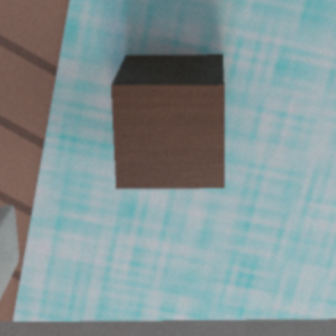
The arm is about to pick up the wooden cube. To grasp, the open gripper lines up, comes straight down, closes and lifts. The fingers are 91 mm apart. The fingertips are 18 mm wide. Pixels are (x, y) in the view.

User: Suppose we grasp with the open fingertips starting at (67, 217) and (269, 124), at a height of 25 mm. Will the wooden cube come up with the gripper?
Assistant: No
